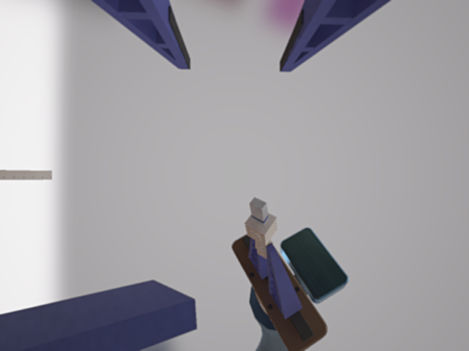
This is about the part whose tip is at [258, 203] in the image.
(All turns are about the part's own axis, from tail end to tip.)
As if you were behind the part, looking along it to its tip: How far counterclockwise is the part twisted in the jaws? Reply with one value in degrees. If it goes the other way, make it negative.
-26
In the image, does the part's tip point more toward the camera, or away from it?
Toward
